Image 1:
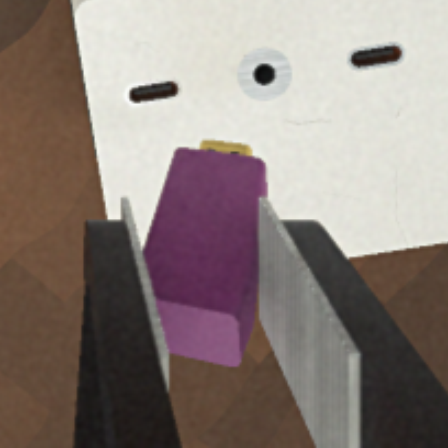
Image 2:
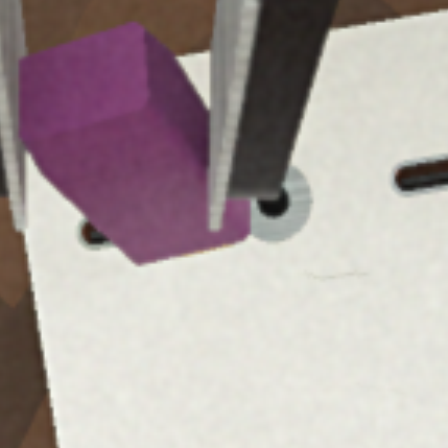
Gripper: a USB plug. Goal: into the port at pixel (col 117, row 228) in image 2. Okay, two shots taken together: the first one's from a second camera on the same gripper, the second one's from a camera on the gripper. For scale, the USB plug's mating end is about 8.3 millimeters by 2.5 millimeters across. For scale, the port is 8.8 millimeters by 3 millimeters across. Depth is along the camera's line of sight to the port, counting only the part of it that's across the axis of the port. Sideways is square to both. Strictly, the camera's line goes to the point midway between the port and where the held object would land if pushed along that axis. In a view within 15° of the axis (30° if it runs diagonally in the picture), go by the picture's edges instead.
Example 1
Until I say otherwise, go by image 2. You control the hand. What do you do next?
Swing the USB plug's tail end 20.7° right and 5.4° away from the camera, pivoting on its tip. Turn it 4.8° counterclockwise, as seen from its tail end. Move the USB plug 11 mm left and 4 mm away from the camera. Then slide it straight in.
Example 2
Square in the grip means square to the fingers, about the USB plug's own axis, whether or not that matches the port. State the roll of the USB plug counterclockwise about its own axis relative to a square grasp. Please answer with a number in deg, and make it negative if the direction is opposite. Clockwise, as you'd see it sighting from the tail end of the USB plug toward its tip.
5.3
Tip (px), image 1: (226, 147)
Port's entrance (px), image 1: (153, 92)
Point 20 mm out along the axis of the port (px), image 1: (175, 157)
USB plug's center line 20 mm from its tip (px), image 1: (208, 229)
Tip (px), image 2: (207, 241)
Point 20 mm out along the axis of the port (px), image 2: (117, 142)
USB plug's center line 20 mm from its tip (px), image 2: (149, 170)
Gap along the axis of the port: 9 mm
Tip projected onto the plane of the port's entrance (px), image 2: (201, 271)
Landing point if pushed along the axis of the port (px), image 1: (213, 120)
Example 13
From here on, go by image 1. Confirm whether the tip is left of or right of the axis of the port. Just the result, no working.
Right
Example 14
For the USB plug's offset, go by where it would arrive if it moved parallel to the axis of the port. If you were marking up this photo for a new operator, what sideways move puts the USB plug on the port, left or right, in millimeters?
Left, 8 mm
